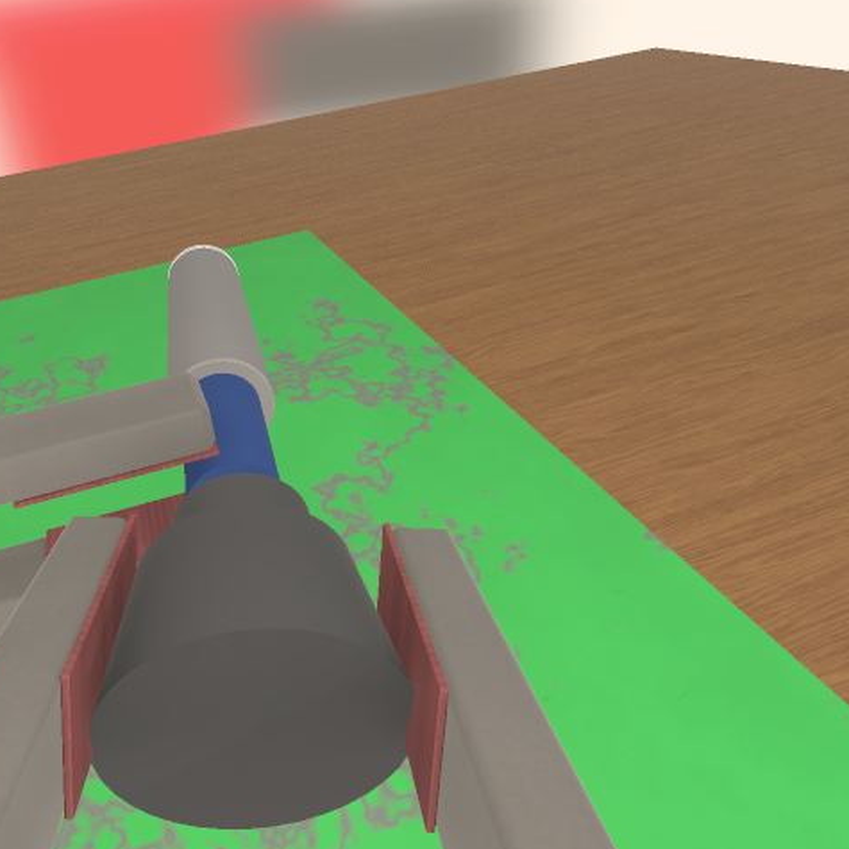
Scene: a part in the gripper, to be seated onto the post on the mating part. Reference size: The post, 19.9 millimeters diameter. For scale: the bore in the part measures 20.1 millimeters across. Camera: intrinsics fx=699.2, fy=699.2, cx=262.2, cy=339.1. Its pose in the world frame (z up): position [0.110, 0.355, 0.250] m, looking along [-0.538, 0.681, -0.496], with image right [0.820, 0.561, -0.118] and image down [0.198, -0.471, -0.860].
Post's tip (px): (235, 505)
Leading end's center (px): (241, 526)
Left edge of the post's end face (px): (186, 513)
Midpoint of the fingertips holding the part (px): (258, 569)
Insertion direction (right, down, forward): [-0.12, -0.39, 0.91]
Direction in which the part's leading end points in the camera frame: [-0.08, -0.49, 0.87]
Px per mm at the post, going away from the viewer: 4.1
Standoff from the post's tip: 13 mm
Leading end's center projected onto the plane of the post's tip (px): (234, 483)
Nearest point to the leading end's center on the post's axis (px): (241, 549)
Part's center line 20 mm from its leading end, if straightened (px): (253, 607)
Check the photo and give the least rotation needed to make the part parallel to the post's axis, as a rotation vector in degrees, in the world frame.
[-5, -4, 3]
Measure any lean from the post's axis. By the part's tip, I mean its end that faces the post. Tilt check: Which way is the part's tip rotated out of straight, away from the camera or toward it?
The tip is rotated 6° toward the camera.
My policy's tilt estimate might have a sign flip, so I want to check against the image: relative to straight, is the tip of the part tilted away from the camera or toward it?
The tip is tilted toward the camera.
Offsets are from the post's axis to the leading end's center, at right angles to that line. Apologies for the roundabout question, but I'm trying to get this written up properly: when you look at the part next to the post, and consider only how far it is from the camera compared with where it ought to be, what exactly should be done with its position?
Move it farther from the camera
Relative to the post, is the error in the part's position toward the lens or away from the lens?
Toward the lens
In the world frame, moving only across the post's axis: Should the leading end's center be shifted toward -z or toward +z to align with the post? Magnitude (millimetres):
5 mm -z
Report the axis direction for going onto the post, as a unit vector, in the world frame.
[-0.67, 0.74, -0.11]
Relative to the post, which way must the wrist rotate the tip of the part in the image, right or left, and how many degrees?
Left, 3 degrees
